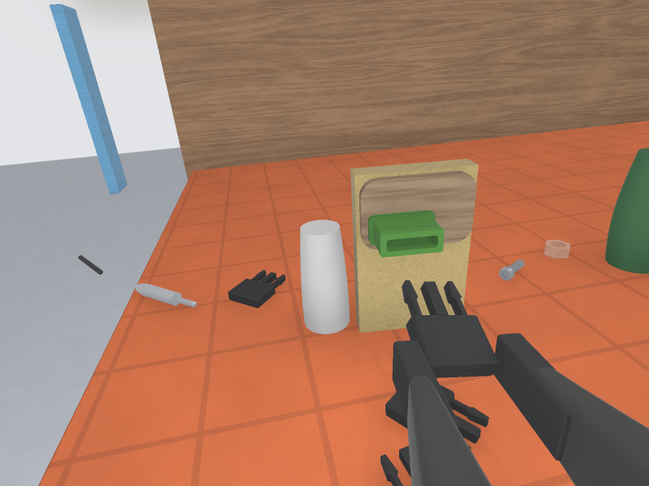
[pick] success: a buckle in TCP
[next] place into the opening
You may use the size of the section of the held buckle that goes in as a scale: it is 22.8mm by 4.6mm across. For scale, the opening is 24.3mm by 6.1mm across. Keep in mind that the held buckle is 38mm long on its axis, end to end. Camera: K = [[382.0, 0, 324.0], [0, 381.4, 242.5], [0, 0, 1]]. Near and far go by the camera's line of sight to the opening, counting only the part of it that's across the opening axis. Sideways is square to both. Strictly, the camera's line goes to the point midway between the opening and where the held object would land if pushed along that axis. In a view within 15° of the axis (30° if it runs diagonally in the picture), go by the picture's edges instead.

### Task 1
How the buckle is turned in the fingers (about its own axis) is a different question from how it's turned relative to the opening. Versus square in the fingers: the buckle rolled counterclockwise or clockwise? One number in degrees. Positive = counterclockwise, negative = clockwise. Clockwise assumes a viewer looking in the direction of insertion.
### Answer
-10
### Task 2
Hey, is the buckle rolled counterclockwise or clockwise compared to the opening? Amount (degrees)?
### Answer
Clockwise, 12°
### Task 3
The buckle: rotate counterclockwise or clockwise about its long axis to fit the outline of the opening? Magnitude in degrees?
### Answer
Counterclockwise, 12°
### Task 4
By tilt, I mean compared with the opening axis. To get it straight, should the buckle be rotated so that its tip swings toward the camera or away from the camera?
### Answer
Away from the camera
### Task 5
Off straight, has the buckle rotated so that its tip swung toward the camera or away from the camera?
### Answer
Toward the camera
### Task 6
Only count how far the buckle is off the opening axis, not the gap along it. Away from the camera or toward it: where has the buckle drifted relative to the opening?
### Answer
Away from it
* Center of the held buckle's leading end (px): (427, 284)
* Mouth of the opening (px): (412, 243)
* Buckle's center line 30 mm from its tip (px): (453, 352)
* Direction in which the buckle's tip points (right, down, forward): [-0.12, -0.71, 0.69]
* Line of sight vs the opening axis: 30°
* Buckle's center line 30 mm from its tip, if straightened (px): (456, 331)
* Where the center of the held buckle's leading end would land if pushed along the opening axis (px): (407, 252)
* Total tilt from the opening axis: 21°
